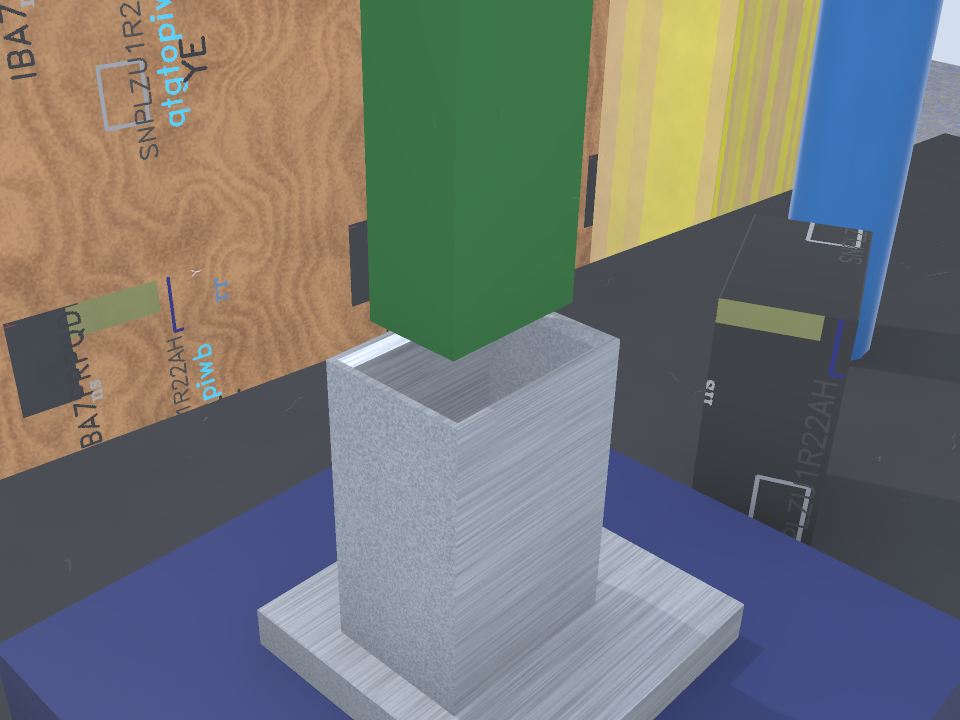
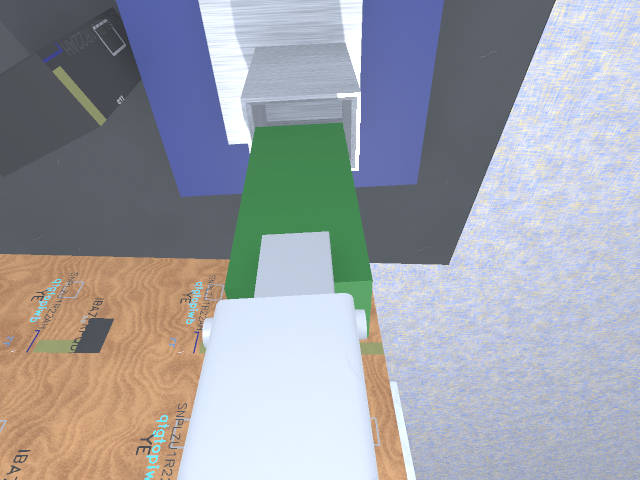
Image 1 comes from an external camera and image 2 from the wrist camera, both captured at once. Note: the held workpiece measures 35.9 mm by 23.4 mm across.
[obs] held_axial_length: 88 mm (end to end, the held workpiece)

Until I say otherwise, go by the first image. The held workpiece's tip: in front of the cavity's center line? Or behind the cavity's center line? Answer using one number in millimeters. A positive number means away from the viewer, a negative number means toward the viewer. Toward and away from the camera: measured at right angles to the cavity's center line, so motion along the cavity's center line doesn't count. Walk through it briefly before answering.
The first image: tip at (473, 311), cavity at (476, 349)
The second image: tip at (300, 150), cavity at (303, 137)
Let g be the gap along the axis, d the offset away from the first image's camera, and s the offset to the right in the first image
s ≈ -0.8 mm
In the first image it looks 7.8 mm out along the axis: 0.88 g + 0.48 d = 7.8
In the second image it looks -1.3 mm across the axis (right is positive): -0.7 d - 0.71 s = -1.3
Solving: g = 7.4 mm, d = 2.7 mm
Final answer: 2.7
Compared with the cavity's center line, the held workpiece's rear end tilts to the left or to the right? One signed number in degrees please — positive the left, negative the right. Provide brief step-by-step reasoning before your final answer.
Tip at (473, 311)
50 mm back along its center line: (478, 68)
If it were straight, that would be at (478, 68)
The difference has a component of 0.0 px to the left
At about 5.45 px/mm, that's 0.0 / 5.45 = 0.0 mm
Its rear end leans asin(0.0 / 50) = 0° that way
Final answer: 0
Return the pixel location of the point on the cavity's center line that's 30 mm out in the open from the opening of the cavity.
(479, 213)
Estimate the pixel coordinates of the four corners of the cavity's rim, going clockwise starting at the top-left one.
(351, 359), (491, 295), (595, 339), (457, 415)
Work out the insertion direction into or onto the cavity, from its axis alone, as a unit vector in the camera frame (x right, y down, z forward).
[-0.02, 0.87, 0.49]
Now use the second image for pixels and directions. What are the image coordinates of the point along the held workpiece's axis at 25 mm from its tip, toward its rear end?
(301, 182)
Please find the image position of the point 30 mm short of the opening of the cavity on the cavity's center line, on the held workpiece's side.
(304, 173)
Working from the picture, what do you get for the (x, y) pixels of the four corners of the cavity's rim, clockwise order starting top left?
(250, 107), (352, 101), (351, 164), (260, 169)
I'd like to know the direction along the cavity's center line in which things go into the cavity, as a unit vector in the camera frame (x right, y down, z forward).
[-0.04, -0.66, 0.75]
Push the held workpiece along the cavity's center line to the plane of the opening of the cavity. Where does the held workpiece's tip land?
(300, 142)
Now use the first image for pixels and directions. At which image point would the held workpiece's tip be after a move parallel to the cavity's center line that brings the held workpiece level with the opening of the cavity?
(472, 343)
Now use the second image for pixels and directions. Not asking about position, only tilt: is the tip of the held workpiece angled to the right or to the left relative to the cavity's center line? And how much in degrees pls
0°
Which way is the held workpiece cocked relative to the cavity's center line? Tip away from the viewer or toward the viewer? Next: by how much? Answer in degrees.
0°
